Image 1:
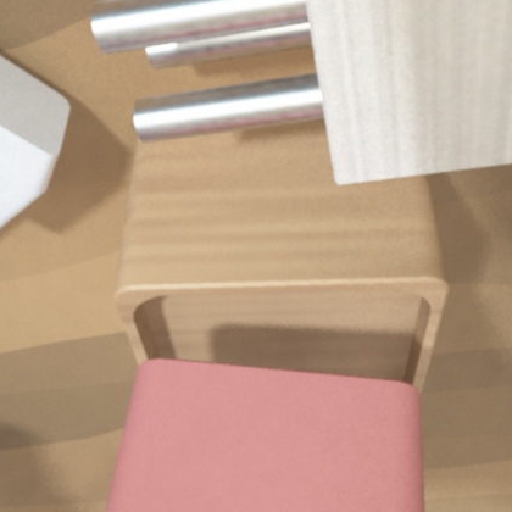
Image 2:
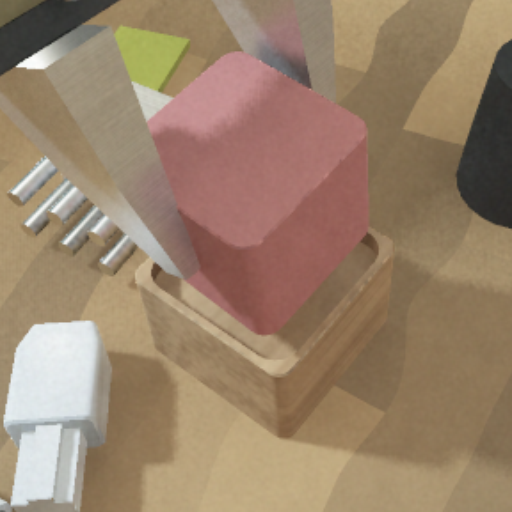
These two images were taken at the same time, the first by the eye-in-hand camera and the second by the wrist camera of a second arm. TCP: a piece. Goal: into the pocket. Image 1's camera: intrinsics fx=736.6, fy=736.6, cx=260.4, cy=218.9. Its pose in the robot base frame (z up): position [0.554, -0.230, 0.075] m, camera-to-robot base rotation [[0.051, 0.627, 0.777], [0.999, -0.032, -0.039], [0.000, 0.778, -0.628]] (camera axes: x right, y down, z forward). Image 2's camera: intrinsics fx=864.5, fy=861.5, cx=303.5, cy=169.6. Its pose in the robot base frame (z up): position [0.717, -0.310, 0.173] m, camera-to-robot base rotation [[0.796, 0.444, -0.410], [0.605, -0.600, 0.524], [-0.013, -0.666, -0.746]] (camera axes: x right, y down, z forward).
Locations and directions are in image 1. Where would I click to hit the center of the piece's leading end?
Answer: (276, 425)
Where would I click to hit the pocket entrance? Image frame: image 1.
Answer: (283, 365)
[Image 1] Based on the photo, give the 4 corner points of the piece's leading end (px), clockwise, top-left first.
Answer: (134, 353), (426, 381), (386, 482), (164, 459)
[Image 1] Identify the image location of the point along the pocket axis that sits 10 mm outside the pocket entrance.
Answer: (285, 435)
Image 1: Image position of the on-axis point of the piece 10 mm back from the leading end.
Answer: (268, 504)
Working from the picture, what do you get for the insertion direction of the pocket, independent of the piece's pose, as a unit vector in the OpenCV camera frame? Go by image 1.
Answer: [0.00, -0.78, 0.63]
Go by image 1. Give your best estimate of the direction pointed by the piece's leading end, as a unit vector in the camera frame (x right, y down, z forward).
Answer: [0.10, -0.78, 0.62]
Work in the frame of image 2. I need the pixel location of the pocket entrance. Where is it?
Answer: (266, 259)
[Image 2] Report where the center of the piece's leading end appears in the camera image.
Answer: (260, 237)
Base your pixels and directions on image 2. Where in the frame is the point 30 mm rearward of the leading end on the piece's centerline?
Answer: (240, 144)
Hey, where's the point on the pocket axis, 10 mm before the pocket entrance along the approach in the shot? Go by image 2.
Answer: (263, 229)
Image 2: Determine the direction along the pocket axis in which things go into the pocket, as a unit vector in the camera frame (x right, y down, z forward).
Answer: [0.01, 0.67, 0.75]
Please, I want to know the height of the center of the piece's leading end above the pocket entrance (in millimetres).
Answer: 8.8 mm
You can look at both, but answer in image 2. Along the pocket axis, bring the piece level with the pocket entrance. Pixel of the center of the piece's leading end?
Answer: (262, 262)
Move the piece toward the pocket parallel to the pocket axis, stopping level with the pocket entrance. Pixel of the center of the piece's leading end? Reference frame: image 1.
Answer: (275, 365)
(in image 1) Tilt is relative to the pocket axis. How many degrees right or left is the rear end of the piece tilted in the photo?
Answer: 6° left.
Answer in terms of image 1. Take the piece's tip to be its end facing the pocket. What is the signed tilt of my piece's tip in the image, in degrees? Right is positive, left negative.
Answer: 6°
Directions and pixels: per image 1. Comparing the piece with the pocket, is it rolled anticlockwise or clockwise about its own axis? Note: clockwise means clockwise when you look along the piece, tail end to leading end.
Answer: clockwise
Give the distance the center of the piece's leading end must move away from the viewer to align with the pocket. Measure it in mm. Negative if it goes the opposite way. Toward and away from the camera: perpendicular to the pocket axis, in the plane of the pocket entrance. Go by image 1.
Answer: 0.1
